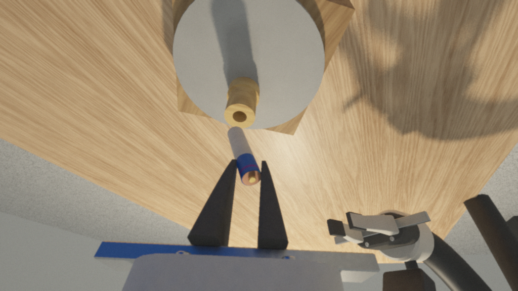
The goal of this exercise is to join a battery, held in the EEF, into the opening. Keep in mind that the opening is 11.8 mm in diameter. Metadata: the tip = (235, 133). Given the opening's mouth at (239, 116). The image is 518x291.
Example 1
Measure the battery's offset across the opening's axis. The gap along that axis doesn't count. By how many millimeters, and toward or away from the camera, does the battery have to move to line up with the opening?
14.3 mm away from the camera.

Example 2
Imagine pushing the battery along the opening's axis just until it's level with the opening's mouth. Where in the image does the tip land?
(241, 102)

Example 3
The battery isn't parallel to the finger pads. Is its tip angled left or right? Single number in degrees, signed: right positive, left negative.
-18.3

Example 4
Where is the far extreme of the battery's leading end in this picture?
(234, 139)

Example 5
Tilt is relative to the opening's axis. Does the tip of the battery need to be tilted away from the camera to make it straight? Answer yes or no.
no

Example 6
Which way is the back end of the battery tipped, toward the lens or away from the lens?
Toward the lens

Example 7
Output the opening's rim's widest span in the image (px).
14 px

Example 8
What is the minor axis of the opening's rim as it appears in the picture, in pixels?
11 px

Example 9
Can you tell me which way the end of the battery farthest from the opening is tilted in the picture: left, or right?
Right

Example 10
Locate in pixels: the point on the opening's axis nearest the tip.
(234, 148)

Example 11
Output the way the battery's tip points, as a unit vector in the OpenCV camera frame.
[-0.29, -0.54, 0.79]

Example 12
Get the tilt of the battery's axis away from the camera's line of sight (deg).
32.0°

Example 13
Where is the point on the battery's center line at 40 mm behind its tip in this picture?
(249, 172)

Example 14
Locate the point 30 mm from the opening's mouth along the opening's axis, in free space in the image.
(235, 142)

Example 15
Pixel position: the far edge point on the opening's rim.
(238, 122)

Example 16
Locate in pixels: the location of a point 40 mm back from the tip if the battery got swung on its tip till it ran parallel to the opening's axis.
(225, 185)
